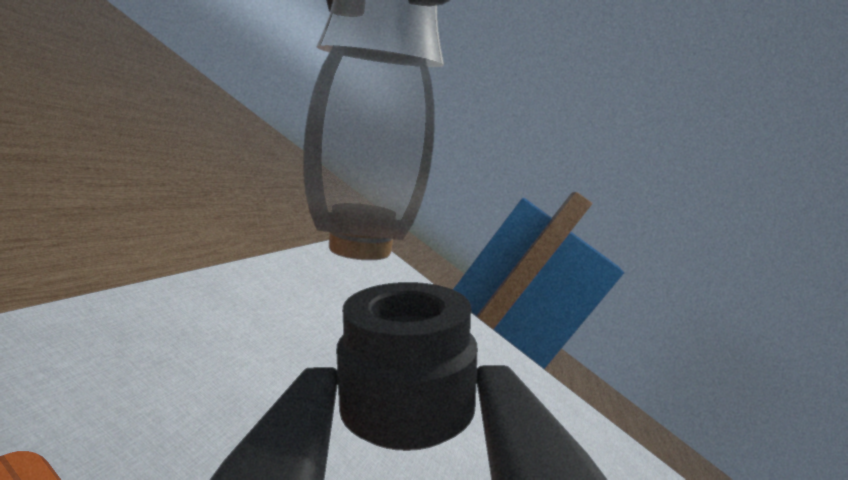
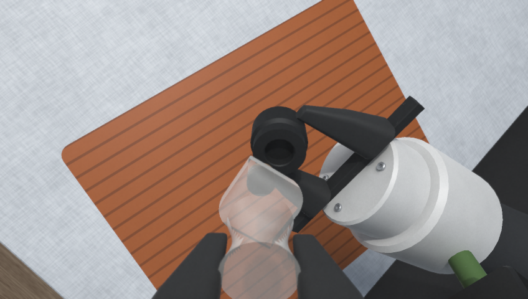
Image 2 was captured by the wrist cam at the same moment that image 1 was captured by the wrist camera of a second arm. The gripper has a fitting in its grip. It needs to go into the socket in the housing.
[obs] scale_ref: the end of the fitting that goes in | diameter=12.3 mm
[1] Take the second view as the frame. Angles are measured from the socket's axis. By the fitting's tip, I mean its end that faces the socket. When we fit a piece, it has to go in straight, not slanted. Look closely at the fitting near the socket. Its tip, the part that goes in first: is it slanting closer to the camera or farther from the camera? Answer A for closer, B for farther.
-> B
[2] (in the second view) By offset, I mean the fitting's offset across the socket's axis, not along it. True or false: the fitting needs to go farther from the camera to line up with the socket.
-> False
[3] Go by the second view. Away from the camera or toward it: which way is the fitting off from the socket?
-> away
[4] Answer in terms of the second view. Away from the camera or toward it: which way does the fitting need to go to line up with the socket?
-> toward
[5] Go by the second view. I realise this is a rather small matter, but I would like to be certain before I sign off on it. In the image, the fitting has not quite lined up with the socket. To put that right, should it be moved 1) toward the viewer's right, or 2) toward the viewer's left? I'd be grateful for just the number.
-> 1
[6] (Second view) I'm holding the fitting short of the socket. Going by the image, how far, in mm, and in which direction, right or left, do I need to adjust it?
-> 8.3 mm, right
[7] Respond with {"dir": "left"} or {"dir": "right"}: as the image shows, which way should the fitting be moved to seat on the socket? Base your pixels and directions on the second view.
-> {"dir": "right"}
